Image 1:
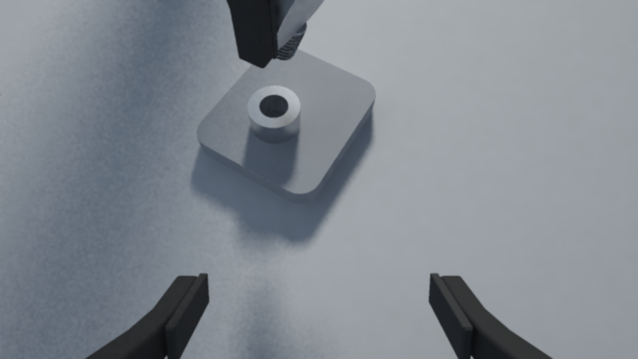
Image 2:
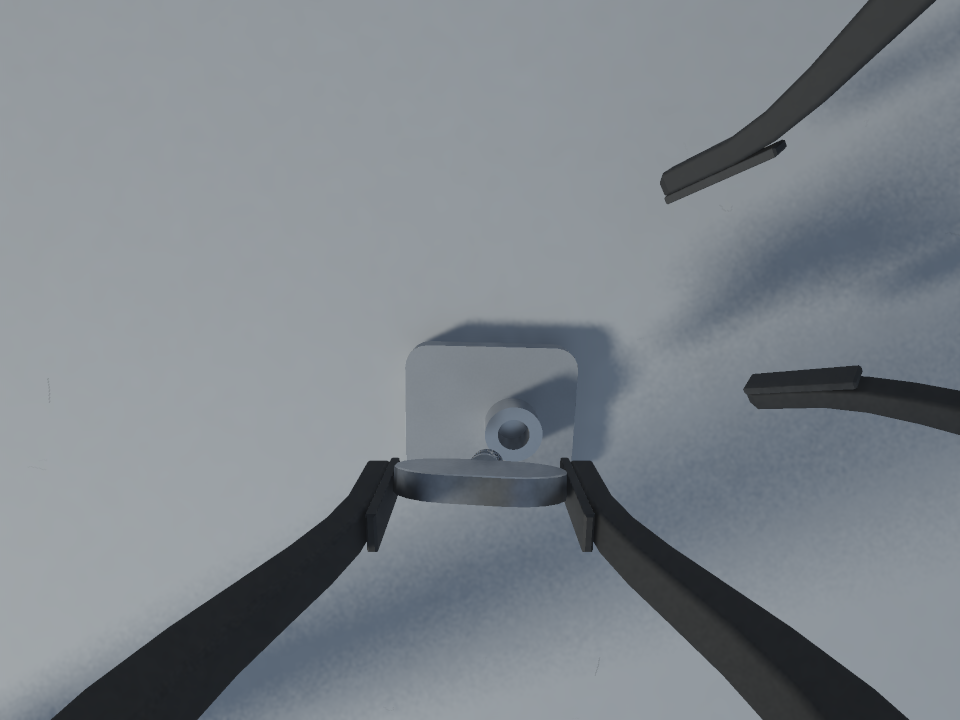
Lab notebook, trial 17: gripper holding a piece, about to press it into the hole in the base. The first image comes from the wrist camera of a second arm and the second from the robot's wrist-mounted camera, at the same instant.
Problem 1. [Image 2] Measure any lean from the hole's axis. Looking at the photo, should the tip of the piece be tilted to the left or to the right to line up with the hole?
To the left.
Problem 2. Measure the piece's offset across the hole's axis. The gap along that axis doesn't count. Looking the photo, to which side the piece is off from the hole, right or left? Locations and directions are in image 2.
Left
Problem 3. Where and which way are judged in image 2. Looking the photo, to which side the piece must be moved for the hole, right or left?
Right
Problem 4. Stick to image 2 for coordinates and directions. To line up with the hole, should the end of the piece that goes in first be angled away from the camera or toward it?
toward
